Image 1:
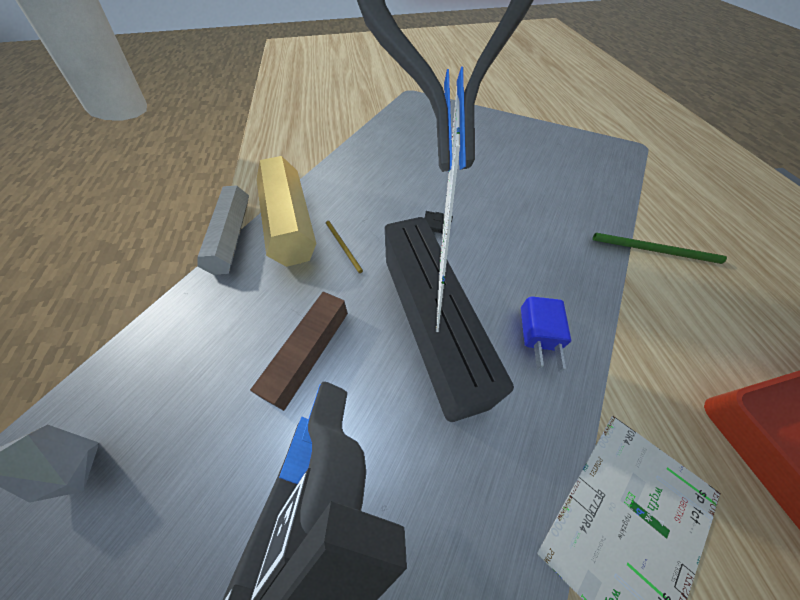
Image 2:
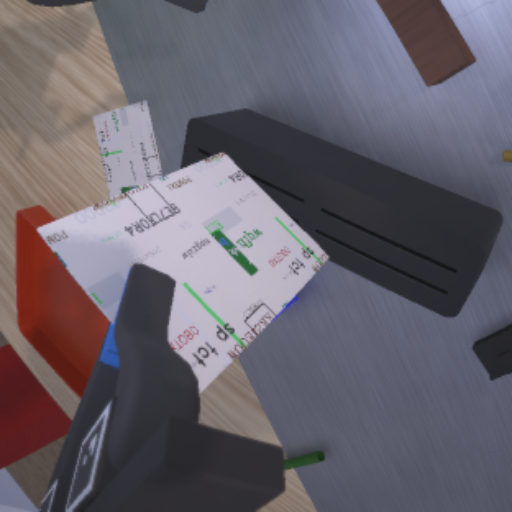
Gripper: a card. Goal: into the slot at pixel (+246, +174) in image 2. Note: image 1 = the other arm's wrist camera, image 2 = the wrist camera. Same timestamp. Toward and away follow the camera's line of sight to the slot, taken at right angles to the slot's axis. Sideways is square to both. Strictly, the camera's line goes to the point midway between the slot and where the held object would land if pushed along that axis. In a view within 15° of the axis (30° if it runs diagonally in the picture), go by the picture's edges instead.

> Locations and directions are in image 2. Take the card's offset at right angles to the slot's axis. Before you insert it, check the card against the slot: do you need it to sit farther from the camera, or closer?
Farther

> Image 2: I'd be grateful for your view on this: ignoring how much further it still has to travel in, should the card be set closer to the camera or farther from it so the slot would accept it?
farther

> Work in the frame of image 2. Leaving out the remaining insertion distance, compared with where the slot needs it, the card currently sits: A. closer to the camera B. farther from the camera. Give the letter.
A

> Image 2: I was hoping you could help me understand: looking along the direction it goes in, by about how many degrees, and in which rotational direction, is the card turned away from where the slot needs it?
25° clockwise

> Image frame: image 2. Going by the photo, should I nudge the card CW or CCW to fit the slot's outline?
Nudge it 25° CCW.

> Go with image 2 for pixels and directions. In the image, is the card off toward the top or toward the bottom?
Bottom

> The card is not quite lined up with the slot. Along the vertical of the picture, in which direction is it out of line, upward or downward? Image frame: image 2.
Downward

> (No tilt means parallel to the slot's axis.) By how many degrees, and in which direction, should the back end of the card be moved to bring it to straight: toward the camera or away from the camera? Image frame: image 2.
6°, away from the camera

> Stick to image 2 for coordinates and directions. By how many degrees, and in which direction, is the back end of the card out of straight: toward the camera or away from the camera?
6°, toward the camera

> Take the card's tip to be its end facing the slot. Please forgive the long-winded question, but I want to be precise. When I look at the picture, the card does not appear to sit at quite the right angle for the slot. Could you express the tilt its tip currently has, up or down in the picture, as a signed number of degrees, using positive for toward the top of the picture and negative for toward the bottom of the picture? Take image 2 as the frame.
+5°

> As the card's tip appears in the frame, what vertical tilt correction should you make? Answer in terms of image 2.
Tip tilted down

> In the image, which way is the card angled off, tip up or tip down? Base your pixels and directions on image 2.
Tip up

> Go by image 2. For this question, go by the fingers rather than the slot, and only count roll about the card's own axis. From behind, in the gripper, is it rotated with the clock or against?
with

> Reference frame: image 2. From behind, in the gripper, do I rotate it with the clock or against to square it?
against
